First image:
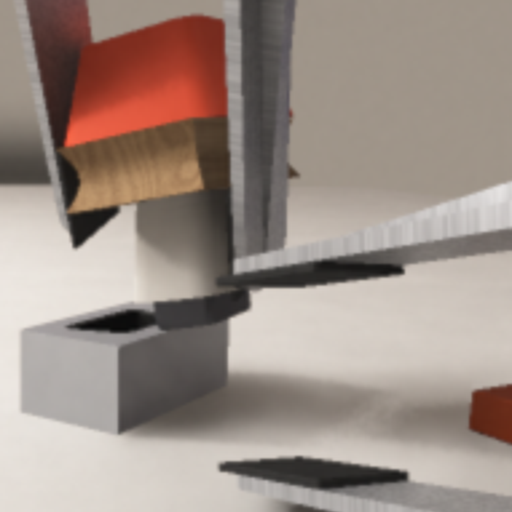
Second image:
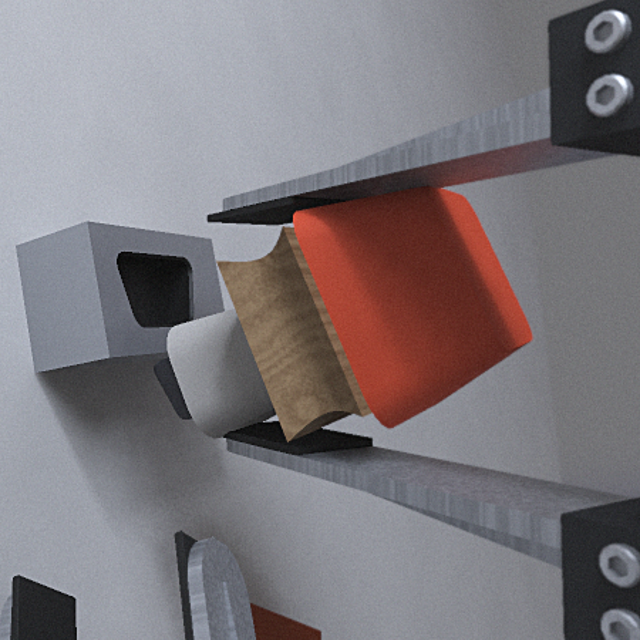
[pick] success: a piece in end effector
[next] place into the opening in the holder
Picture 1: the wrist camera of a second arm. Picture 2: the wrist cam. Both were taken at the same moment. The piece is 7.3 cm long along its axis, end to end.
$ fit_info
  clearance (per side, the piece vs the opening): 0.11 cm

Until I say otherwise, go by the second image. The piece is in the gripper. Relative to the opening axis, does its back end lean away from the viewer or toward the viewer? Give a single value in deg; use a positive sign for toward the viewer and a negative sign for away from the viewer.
1

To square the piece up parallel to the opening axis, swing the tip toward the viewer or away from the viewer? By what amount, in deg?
Toward, 1°

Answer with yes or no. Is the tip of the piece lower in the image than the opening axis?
Yes

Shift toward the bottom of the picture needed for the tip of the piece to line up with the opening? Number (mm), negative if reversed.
-25.5

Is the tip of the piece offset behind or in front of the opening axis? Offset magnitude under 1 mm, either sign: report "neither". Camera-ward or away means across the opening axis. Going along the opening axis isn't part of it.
neither

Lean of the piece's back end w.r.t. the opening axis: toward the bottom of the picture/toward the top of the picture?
Up
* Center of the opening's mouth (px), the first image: x=125, y=321
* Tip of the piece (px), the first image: x=209, y=318
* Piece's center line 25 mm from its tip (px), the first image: x=195, y=224
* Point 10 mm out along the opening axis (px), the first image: x=126, y=286
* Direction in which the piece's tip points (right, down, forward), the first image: [0.16, 0.98, 0.14]
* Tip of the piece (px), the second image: x=194, y=386
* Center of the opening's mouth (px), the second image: x=161, y=290
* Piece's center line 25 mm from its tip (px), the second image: x=279, y=351
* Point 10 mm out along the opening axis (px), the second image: x=194, y=281
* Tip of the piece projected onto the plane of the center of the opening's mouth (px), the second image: x=182, y=388
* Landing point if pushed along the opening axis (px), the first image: x=209, y=332

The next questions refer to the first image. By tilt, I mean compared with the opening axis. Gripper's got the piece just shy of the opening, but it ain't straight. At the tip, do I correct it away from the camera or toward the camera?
Away

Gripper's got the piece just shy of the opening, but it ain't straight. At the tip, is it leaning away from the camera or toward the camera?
Toward

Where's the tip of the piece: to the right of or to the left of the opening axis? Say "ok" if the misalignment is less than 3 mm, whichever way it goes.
Right

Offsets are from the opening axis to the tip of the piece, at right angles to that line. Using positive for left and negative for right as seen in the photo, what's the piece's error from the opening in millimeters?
-22.7 mm
